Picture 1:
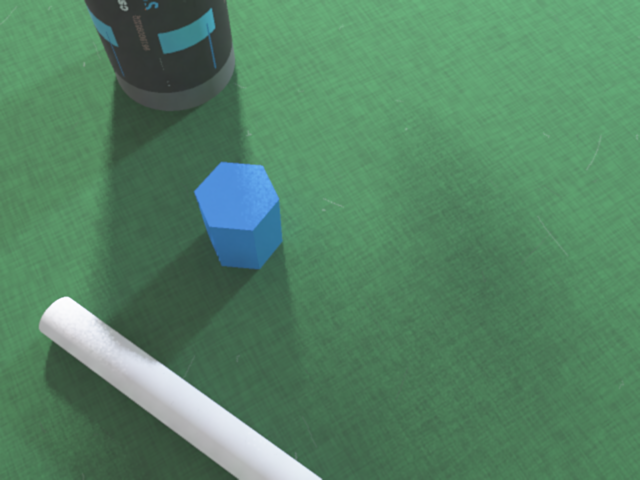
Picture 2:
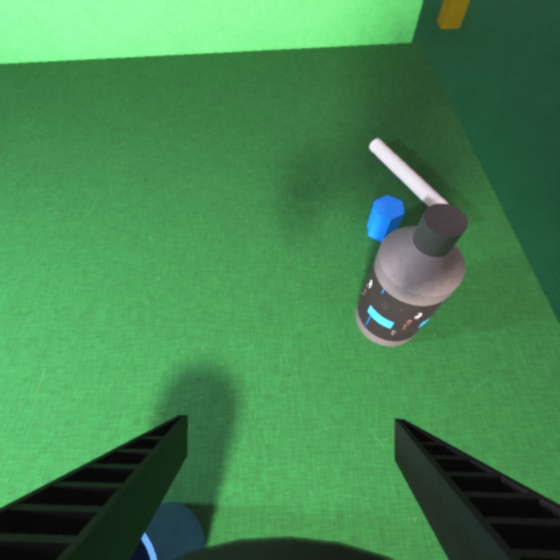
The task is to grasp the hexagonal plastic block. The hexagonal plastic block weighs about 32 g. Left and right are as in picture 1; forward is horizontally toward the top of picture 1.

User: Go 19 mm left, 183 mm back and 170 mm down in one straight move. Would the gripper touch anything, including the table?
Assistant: Yes
